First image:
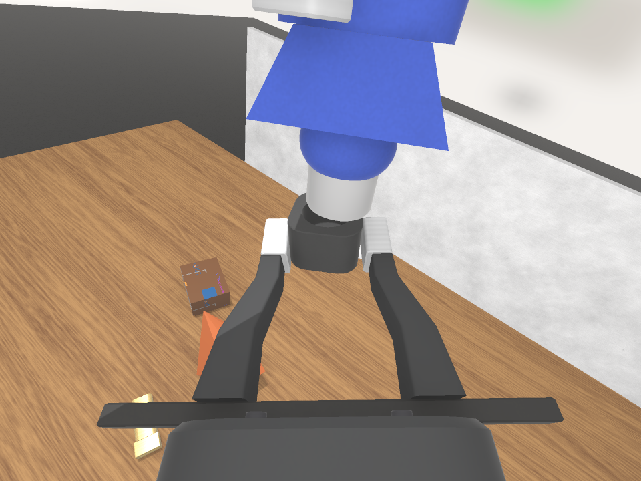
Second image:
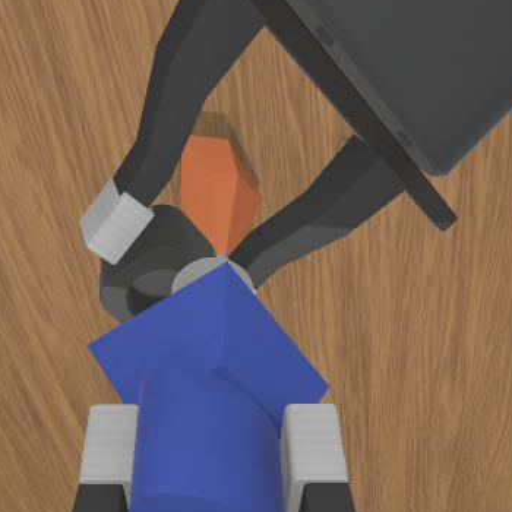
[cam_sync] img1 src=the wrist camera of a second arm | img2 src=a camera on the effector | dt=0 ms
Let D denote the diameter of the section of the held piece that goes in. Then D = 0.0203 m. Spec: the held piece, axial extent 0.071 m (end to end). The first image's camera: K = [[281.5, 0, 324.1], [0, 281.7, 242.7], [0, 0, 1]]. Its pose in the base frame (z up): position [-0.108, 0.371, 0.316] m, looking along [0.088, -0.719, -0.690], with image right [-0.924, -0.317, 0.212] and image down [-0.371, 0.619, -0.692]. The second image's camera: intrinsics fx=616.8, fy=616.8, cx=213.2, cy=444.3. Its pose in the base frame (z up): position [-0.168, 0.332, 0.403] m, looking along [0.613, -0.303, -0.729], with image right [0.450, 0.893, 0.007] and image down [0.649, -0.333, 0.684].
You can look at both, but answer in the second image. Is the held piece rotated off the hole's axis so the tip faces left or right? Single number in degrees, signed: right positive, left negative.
5.3
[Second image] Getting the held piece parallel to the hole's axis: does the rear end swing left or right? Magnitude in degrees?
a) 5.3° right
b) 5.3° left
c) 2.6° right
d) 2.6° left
a
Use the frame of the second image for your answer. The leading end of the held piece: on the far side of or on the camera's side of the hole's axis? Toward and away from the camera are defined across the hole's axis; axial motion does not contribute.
Camera's side
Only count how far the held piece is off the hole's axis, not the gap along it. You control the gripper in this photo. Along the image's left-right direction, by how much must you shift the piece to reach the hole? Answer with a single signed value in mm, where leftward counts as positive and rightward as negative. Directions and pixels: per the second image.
+13.6 mm
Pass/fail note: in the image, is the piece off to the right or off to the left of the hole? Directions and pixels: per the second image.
Off to the right
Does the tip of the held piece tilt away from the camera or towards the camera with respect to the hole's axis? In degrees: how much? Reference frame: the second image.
Away, 1.7°
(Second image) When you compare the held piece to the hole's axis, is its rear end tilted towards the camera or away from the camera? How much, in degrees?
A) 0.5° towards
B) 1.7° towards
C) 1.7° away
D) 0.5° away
B
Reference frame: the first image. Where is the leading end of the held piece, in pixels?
[338, 204]
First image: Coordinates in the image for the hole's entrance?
[327, 211]
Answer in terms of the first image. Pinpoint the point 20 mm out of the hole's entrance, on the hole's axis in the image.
[328, 166]
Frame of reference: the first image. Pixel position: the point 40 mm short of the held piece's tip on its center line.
[362, 50]
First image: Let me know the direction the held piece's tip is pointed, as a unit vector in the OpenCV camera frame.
[-0.10, 0.78, 0.62]
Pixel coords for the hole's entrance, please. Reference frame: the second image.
[162, 299]
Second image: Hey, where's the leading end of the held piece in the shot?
[212, 290]
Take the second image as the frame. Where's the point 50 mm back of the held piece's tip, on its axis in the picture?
[213, 450]
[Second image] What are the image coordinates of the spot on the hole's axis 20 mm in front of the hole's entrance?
[165, 349]
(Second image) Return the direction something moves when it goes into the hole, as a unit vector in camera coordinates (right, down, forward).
[-0.10, -0.80, 0.59]
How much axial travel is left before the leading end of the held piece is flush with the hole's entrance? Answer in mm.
17.4 mm
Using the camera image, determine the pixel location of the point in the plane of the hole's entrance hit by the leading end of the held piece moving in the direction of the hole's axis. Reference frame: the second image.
[206, 247]
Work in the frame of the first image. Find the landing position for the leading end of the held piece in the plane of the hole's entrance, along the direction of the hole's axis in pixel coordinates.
[335, 245]
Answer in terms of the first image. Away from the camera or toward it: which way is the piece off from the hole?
toward
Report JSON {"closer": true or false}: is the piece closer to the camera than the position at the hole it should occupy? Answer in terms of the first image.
{"closer": true}
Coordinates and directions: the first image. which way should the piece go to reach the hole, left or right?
left
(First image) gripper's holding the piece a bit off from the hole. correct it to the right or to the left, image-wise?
to the left
